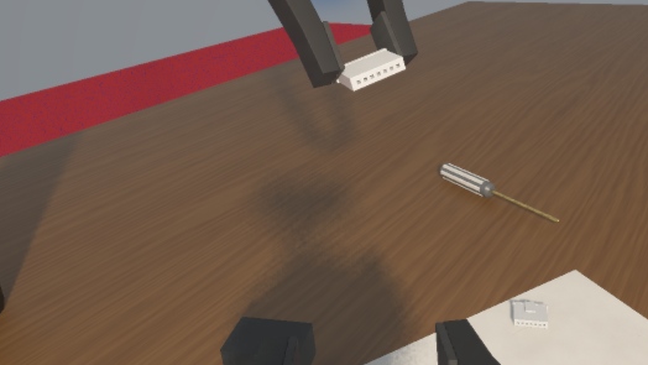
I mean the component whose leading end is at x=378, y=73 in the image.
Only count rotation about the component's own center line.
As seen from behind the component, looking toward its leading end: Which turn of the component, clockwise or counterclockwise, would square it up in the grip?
Counterclockwise
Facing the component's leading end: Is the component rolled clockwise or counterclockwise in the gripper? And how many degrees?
11 degrees counterclockwise
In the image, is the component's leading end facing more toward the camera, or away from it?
Toward
